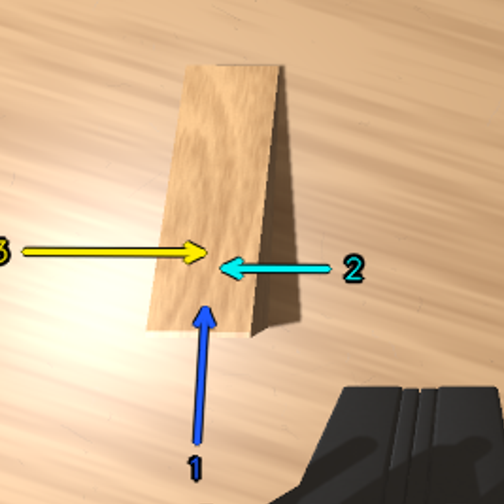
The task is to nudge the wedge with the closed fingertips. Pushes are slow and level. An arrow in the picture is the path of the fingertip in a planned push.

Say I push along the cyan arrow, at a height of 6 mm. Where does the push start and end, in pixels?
From (327, 269) to (224, 268)

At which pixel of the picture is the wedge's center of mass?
(218, 228)

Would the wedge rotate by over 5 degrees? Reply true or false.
true
